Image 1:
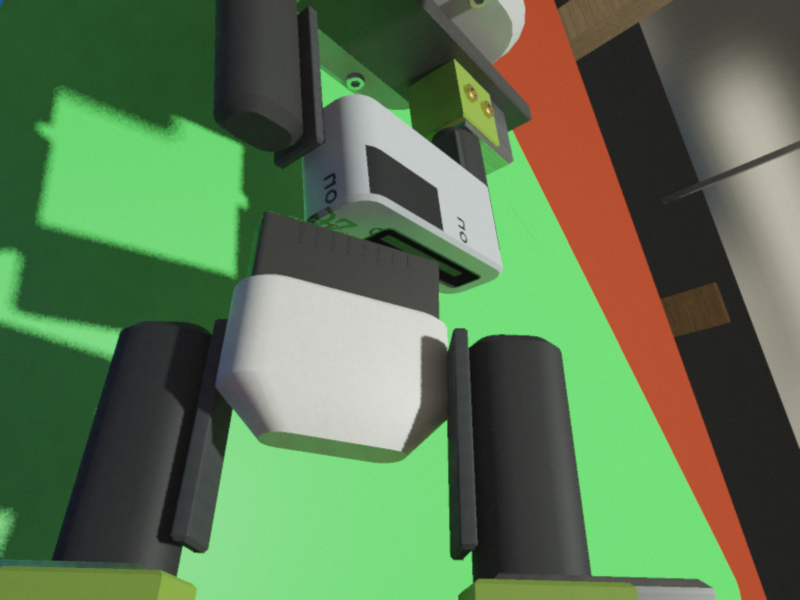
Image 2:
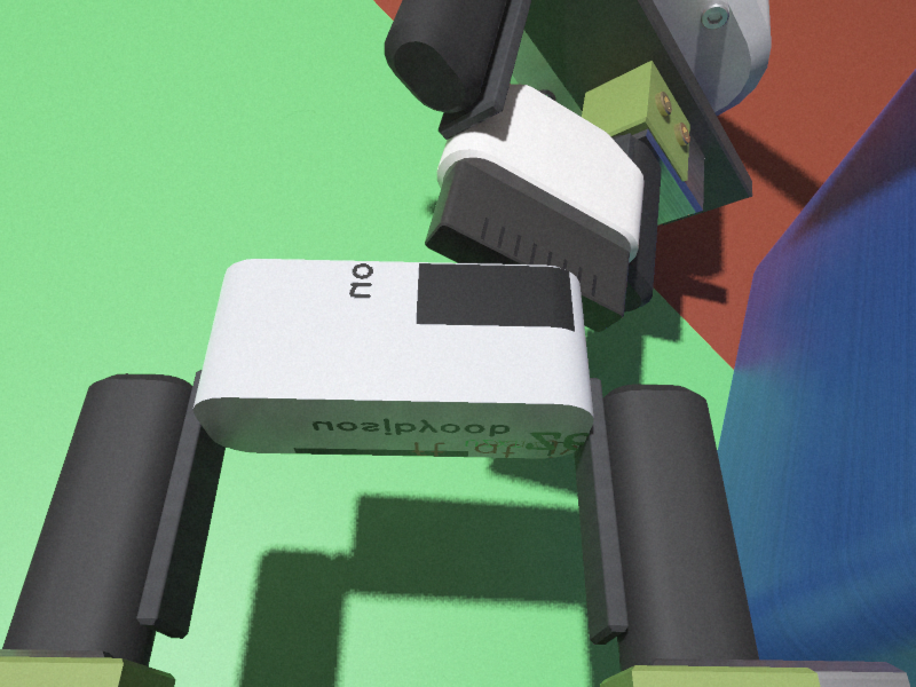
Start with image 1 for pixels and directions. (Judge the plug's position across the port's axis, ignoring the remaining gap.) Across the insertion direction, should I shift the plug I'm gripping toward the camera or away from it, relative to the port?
I should shift it away from the camera.
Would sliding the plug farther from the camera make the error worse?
No
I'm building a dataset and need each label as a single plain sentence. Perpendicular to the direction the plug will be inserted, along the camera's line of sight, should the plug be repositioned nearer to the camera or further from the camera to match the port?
It should be repositioned further from the camera.
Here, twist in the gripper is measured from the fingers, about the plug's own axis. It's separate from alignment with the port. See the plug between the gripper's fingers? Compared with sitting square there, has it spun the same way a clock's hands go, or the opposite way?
It has spun the same way as a clock's hands, by 23°.
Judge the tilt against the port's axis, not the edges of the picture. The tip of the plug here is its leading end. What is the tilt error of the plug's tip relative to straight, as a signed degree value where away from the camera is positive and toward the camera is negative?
+9°
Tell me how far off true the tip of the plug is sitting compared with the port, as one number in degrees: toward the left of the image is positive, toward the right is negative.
-7°
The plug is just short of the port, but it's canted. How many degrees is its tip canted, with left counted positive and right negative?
-7°
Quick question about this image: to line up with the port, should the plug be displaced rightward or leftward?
It should be displaced rightward.
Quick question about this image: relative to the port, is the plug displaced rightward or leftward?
It's displaced leftward.
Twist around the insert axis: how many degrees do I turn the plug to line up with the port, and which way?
26°, clockwise
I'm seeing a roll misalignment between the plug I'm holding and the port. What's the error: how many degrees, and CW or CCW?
26° CCW
